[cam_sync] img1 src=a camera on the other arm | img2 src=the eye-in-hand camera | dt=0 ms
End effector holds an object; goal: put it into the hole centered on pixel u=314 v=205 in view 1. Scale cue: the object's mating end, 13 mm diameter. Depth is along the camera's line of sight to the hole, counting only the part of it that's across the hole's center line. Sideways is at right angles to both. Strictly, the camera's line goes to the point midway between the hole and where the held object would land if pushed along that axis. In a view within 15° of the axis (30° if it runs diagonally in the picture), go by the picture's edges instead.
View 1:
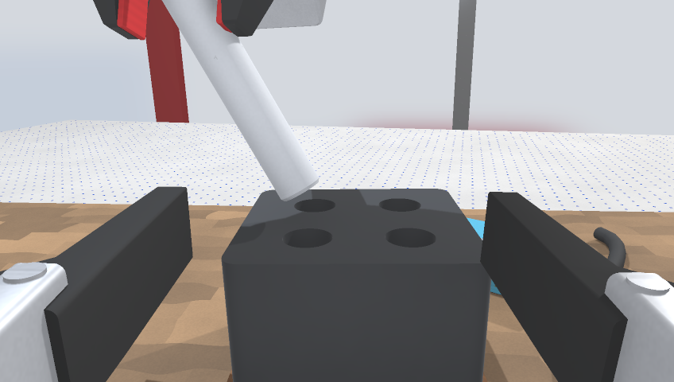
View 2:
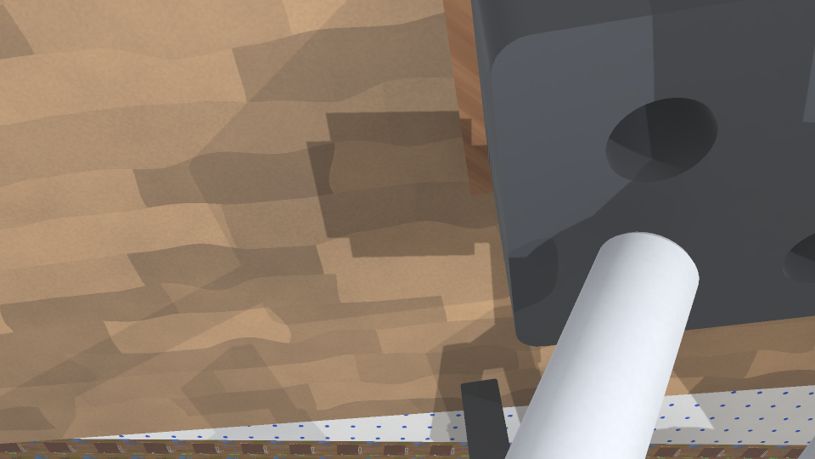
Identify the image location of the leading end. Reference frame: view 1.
[301, 191]

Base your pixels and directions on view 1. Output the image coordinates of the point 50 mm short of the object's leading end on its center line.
[211, 37]

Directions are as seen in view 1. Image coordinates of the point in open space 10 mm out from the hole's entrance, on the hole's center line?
[314, 175]

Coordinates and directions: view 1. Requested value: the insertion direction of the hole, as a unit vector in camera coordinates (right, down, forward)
[0.02, 0.96, 0.29]

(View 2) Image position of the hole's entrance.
[660, 142]

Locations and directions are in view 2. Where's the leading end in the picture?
[648, 265]

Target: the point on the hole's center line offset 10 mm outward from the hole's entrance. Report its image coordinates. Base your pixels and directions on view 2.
[684, 198]

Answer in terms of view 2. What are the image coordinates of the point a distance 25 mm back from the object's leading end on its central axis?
[589, 419]

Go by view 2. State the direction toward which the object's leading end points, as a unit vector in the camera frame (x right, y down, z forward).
[0.47, -0.64, 0.61]

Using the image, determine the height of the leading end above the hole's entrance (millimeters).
8.8 mm

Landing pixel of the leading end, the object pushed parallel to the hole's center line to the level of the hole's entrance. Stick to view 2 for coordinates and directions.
[631, 217]

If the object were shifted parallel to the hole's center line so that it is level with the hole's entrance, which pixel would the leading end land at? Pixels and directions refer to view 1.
[302, 219]

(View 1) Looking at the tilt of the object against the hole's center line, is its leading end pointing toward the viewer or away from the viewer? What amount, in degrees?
Toward, 9 deg

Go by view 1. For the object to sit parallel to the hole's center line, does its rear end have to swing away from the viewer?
No

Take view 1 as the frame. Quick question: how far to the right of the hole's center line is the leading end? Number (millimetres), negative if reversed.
-4.0

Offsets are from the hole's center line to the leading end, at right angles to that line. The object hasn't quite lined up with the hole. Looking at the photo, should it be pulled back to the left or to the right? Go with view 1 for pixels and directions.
It should be pulled back to the right.

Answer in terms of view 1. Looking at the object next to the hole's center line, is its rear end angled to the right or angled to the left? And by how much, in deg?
Left, 28 deg

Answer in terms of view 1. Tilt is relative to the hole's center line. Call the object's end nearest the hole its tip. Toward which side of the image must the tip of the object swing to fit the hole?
Left

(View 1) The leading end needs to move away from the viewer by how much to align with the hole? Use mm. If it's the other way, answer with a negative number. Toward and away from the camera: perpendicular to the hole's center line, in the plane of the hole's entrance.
13.0

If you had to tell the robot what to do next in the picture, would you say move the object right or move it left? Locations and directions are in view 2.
I'd say move it right.

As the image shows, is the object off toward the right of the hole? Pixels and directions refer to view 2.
No
